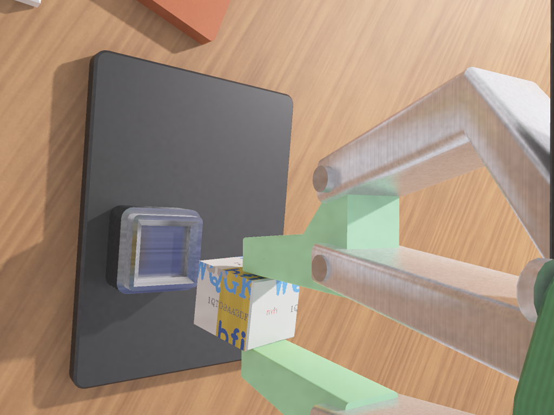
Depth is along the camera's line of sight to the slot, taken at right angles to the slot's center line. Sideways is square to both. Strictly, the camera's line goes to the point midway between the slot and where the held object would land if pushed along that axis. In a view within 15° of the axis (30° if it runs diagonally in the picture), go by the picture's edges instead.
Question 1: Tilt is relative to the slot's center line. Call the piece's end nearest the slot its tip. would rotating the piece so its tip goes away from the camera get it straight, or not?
yes
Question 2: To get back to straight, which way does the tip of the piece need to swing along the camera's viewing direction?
Away from the camera
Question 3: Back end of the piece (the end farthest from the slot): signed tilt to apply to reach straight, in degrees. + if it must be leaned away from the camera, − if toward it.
-9.5°
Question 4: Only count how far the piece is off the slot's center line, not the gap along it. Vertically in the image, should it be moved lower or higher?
Higher
